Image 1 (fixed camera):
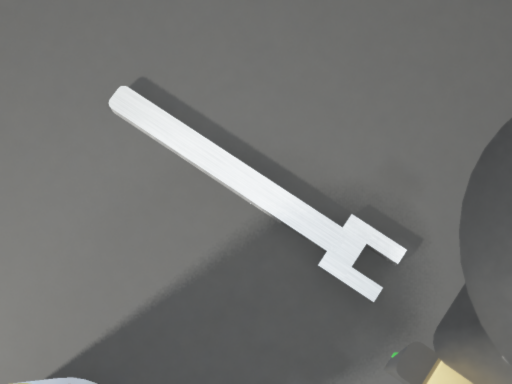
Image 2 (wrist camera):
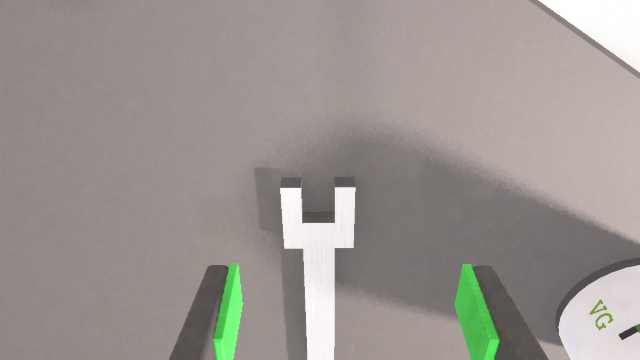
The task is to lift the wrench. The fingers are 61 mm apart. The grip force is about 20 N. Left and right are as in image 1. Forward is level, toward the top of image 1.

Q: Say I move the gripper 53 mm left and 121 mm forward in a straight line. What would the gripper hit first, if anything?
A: Nothing
